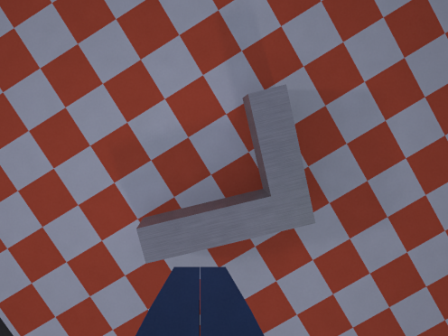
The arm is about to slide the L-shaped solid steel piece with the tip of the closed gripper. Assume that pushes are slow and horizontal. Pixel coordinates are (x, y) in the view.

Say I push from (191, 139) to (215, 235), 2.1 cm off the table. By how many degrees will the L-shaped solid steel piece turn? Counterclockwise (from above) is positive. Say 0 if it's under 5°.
21
